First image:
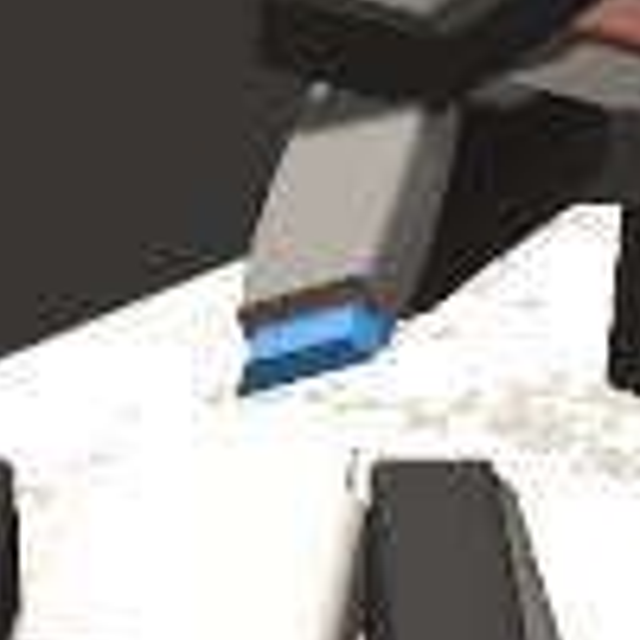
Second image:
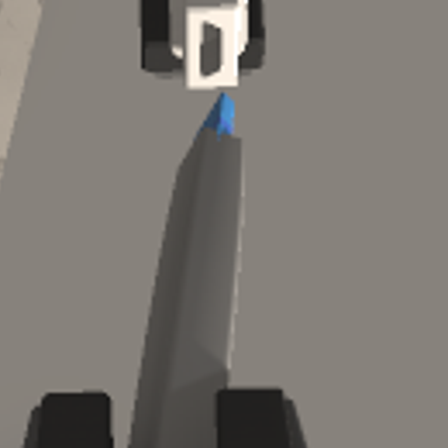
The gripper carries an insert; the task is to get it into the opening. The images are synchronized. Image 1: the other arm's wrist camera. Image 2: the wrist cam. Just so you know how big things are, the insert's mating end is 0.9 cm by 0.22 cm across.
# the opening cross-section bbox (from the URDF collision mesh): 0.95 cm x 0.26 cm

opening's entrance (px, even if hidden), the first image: (238, 476)
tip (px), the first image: (300, 364)
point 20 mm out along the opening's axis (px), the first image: (288, 306)
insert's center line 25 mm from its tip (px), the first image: (345, 228)
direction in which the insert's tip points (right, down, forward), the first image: [-0.16, 0.41, -0.90]
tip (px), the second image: (216, 117)
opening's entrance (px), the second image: (211, 50)
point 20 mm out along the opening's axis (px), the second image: (218, 173)
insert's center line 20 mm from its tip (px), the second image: (198, 253)
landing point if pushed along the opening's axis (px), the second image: (211, 39)
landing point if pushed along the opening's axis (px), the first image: (268, 479)
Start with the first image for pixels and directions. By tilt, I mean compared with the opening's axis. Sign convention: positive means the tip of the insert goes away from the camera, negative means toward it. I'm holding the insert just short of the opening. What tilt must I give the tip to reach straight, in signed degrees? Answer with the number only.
8
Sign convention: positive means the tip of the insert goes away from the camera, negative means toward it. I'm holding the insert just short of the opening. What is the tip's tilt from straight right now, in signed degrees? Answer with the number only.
-8
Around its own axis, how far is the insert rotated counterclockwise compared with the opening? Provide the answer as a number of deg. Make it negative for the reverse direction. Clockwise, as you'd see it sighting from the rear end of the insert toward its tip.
-21
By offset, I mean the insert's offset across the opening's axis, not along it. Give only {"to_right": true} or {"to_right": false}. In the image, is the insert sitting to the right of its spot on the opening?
{"to_right": true}
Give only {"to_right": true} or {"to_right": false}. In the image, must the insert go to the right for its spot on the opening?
{"to_right": false}
